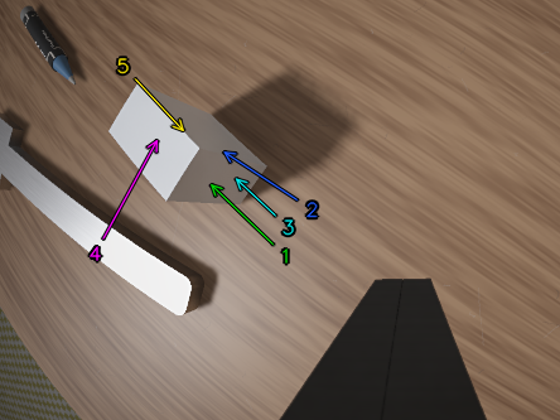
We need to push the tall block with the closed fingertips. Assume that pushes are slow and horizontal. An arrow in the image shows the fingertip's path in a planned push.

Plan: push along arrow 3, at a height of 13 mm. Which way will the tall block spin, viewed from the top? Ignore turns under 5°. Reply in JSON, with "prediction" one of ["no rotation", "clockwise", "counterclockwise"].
{"prediction": "no rotation"}
